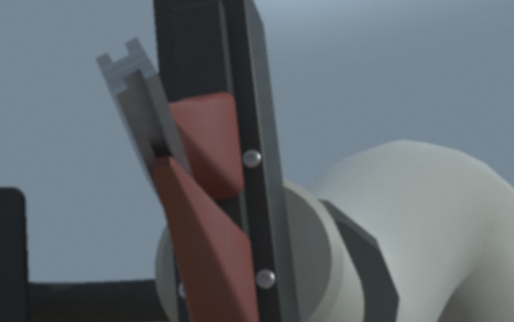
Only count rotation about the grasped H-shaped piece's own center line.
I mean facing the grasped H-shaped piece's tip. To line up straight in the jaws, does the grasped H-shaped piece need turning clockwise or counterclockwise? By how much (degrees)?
clockwise, 23°
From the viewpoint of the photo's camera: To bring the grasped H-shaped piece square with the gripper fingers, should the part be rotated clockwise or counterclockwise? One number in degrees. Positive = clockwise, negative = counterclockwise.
23
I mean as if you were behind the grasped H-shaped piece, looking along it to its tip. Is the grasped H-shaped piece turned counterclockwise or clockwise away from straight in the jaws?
clockwise
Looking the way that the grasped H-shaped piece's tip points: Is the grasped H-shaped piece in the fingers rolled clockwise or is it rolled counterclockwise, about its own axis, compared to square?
clockwise
